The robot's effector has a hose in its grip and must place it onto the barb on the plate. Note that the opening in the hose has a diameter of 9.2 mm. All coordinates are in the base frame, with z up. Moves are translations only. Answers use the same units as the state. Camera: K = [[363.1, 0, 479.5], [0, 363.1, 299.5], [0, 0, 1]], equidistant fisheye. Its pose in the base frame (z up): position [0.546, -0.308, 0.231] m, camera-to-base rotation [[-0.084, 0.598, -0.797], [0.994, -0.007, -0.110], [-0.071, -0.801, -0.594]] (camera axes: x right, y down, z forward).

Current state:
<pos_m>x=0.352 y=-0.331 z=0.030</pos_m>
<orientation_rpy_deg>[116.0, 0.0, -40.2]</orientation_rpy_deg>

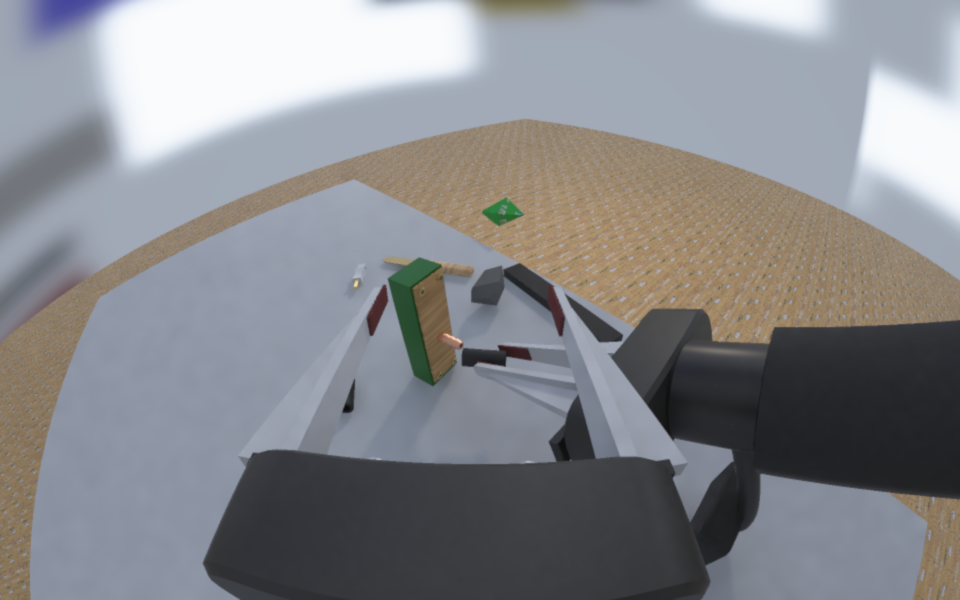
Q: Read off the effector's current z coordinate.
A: 0.030
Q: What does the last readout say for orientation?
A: [116.0, 0.0, -40.2]
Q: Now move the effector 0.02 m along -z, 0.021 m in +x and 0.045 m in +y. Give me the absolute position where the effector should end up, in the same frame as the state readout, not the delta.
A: x=0.373 y=-0.286 z=0.010
